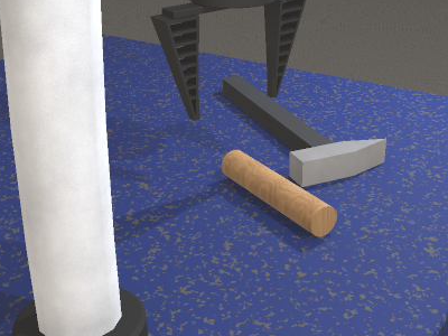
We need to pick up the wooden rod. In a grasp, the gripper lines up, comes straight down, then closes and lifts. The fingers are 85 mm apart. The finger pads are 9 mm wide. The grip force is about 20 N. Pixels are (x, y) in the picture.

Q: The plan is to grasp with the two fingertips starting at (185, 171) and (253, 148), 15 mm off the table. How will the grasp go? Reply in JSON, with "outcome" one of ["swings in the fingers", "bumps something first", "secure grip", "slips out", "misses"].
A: {"outcome": "misses"}
